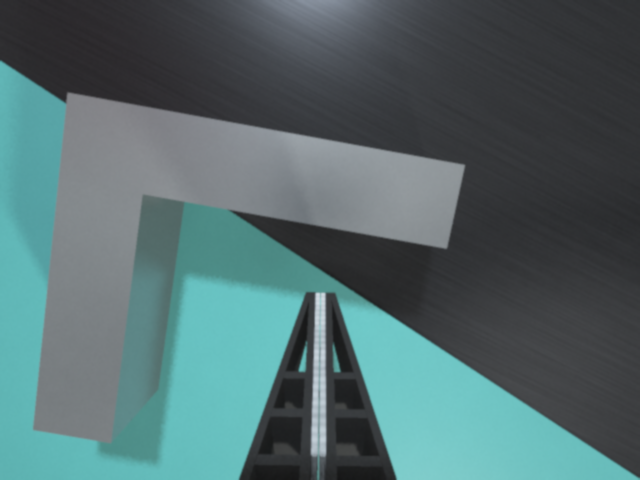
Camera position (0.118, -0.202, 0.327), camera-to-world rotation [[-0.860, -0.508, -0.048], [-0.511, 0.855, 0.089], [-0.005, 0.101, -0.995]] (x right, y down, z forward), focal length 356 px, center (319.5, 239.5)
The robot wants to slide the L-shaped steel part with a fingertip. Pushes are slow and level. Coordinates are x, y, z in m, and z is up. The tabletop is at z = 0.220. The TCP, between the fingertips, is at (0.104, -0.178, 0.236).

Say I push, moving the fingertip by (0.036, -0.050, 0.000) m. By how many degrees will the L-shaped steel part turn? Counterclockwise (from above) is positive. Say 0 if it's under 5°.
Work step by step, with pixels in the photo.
The push goes from (320, 307) to (298, 64).
In the photo, it goes mostly up.
The center of mass is at (205, 228).
The push's line passes right of the center of mass.
Pushing up, right of the center of mass, turns it counterclockwise.
Answer: 40

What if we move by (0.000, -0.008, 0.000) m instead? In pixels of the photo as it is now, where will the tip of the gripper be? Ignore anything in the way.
(336, 280)
